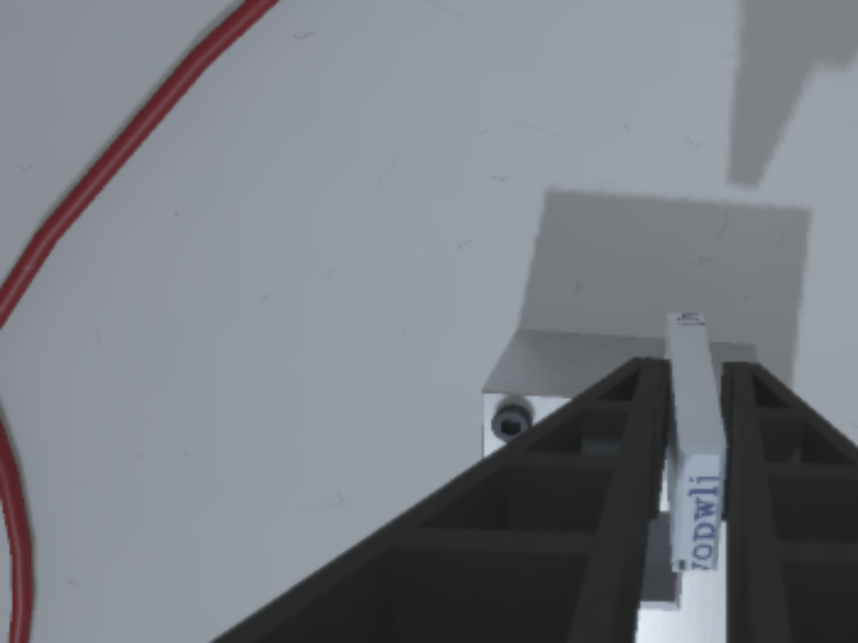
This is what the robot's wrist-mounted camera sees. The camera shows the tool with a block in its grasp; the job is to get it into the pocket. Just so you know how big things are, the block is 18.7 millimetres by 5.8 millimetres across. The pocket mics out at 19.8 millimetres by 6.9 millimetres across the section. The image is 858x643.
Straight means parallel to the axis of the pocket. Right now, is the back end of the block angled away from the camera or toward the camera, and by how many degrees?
Away from the camera, 2 degrees

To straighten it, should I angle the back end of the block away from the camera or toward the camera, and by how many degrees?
Toward the camera, 2 degrees

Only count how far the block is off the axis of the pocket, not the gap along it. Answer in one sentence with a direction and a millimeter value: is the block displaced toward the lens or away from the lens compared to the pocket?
It is displaced 41.9 mm toward the lens.

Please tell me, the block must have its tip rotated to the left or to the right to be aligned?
To the right.

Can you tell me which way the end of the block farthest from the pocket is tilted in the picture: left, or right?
Right

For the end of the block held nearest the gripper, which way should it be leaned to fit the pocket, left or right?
left
